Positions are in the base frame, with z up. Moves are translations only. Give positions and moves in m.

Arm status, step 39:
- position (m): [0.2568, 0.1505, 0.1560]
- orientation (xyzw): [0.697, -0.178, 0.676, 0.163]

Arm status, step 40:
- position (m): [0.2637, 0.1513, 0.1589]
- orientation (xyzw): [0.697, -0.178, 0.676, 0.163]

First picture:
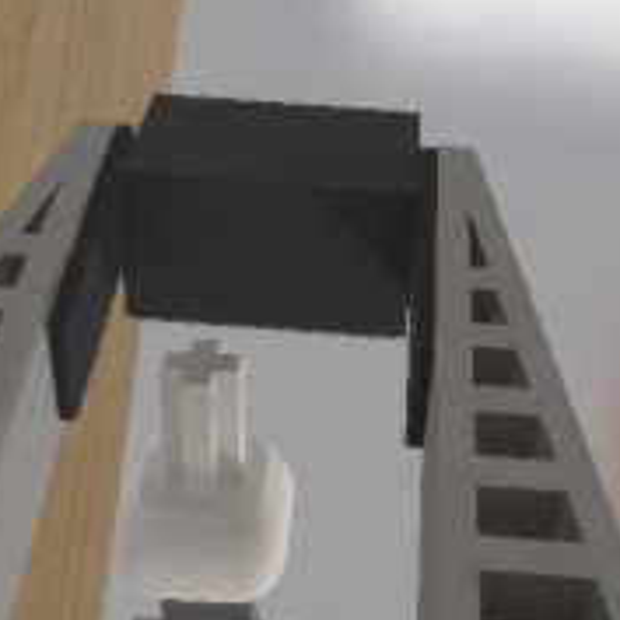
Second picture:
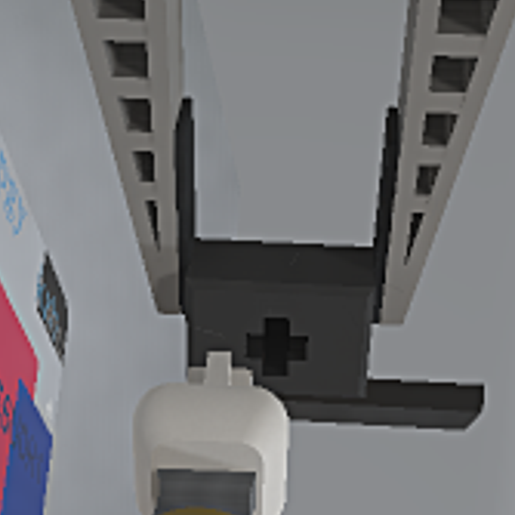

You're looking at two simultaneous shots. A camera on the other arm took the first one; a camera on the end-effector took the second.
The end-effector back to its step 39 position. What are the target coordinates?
[0.2568, 0.1505, 0.1560]
